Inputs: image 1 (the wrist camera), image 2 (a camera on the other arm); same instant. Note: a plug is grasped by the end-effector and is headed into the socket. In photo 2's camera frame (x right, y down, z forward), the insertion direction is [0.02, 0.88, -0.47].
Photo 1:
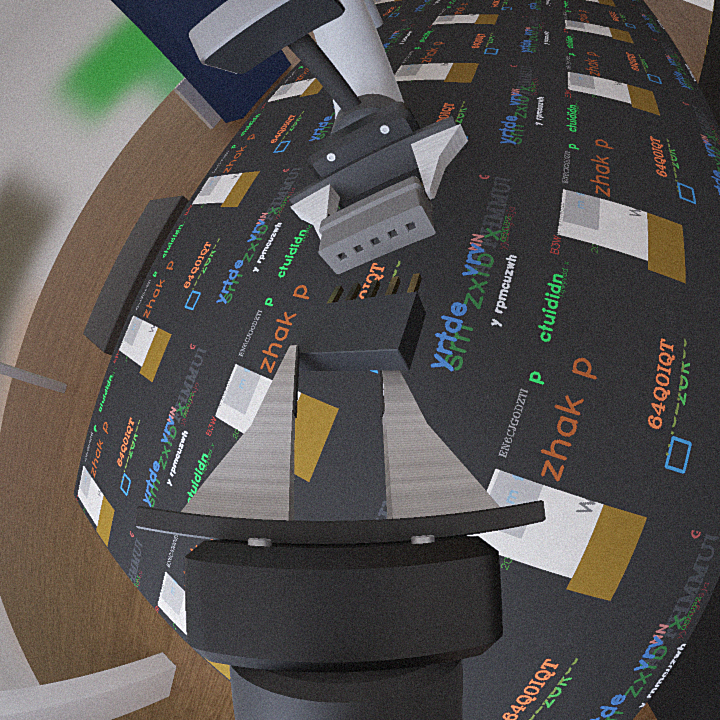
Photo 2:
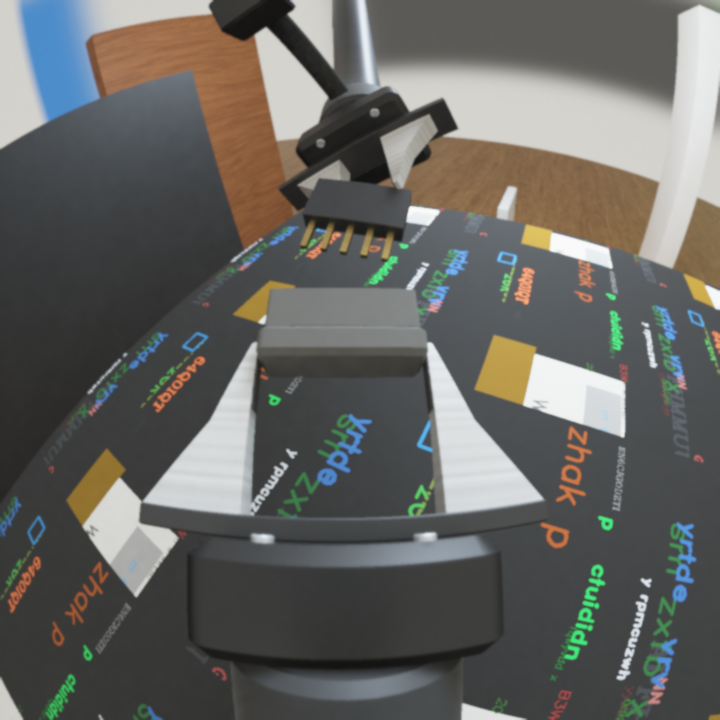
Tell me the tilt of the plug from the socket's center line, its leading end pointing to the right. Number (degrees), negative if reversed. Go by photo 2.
-14

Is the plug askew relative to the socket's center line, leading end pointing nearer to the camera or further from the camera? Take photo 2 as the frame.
further

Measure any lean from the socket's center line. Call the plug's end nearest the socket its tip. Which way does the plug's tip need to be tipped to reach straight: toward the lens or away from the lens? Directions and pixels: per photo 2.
Toward the lens, by 10°.

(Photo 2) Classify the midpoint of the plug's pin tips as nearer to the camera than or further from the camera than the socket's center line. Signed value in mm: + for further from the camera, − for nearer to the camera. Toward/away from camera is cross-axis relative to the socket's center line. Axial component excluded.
0.3

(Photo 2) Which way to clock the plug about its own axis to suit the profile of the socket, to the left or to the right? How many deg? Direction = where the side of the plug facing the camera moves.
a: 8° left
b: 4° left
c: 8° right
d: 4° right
d

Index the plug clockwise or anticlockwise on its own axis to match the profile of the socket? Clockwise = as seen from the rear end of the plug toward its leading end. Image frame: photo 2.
anticlockwise

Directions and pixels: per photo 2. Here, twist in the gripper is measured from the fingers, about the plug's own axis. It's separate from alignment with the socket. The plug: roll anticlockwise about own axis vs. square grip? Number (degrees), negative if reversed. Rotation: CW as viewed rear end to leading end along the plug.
30

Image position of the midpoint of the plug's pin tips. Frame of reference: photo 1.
(376, 282)

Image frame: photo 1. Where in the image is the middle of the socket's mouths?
(375, 241)

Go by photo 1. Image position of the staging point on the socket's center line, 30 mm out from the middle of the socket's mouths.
(376, 293)

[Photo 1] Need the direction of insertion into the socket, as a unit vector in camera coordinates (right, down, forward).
[0.02, -0.83, 0.56]

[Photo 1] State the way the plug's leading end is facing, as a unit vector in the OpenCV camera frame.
[0.32, -0.78, 0.54]

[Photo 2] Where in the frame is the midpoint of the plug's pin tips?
(343, 253)

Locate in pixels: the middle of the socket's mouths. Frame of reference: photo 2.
(342, 302)

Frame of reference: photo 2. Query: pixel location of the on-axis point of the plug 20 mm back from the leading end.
(355, 215)

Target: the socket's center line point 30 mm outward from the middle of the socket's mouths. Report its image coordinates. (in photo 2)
(343, 242)

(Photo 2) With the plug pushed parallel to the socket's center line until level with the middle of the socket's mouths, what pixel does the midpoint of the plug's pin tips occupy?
(342, 302)

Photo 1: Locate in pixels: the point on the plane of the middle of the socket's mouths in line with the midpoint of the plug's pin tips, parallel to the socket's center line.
(375, 242)

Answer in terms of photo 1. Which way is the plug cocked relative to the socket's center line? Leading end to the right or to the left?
right

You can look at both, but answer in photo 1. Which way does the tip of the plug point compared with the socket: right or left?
Right
